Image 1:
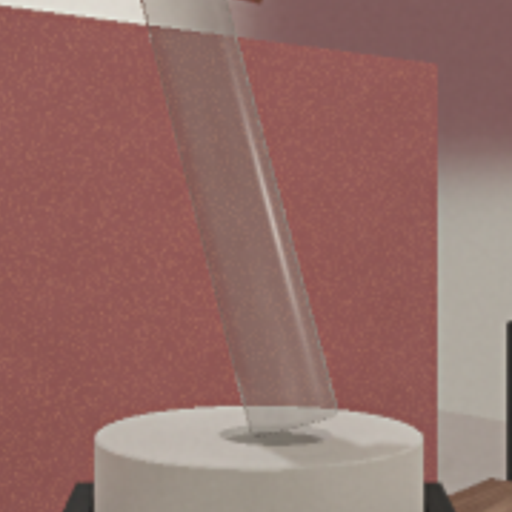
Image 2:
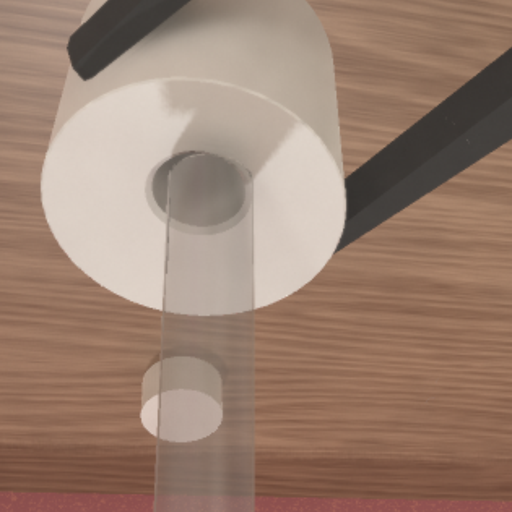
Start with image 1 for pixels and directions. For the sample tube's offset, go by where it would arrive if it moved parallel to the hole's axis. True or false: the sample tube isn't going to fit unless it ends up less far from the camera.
False

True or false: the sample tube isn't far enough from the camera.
True

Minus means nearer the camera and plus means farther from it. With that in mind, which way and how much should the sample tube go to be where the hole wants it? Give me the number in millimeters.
+5.5 mm

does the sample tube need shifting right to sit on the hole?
no

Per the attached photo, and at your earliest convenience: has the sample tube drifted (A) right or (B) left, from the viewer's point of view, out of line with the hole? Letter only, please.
A

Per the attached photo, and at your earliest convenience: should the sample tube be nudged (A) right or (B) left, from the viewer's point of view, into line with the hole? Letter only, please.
B

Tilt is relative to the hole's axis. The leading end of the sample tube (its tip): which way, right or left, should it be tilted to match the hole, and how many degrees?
Left, 14.9°

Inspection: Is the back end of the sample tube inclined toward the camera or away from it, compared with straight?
The back end is inclined 9.7° away from the camera.
